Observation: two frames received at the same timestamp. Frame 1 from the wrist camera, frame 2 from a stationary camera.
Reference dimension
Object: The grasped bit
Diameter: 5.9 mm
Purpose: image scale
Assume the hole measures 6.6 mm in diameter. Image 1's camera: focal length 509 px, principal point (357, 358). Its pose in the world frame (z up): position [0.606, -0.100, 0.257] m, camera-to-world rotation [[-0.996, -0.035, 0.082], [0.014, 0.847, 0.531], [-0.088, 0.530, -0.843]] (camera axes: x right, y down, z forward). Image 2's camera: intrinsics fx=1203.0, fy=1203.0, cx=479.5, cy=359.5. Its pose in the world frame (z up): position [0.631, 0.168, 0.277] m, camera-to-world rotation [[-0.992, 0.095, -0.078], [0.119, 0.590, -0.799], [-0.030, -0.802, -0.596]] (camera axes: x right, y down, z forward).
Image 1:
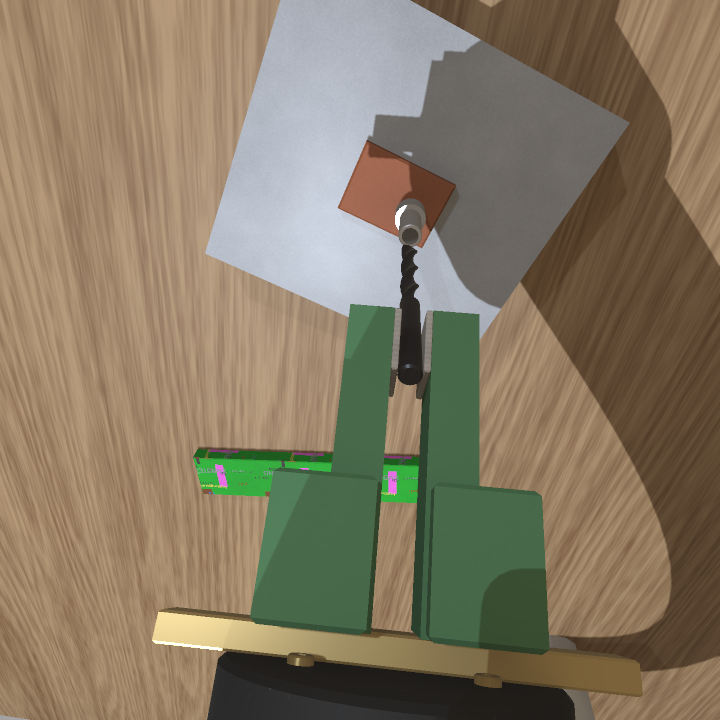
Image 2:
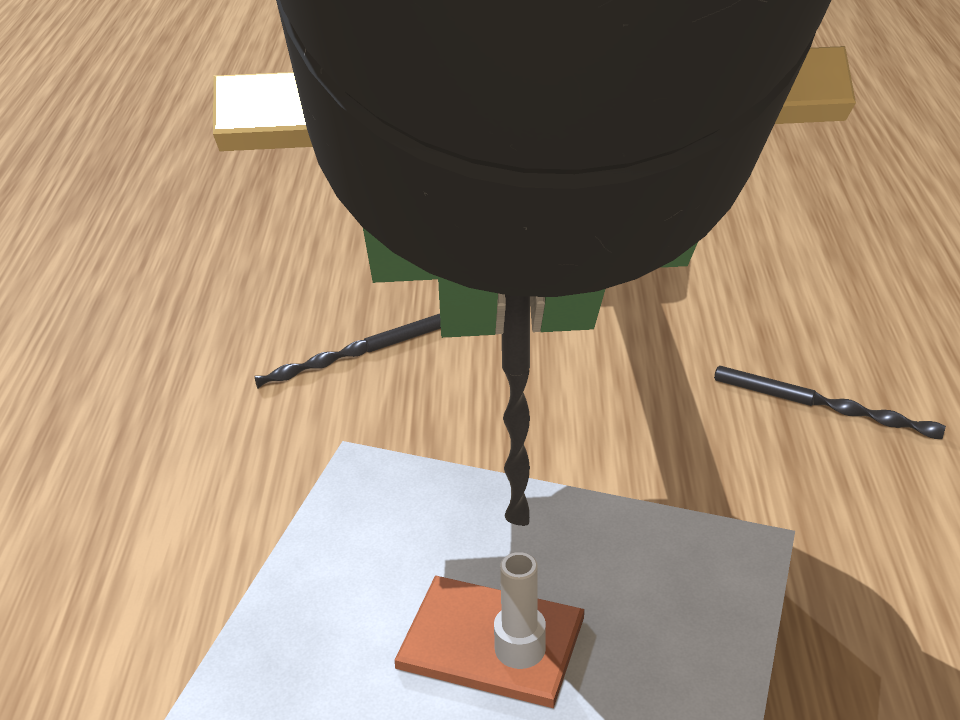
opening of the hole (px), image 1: (410, 236)
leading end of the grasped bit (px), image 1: (409, 249)
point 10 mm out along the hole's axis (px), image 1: (410, 245)
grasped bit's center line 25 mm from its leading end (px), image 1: (409, 277)
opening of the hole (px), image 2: (518, 564)
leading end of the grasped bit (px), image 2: (517, 520)
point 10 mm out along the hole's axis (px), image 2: (518, 535)
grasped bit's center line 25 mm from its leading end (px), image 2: (516, 440)
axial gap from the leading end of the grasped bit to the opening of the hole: 14.7 mm
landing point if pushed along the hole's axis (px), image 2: (517, 564)
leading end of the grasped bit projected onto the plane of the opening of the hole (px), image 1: (409, 236)
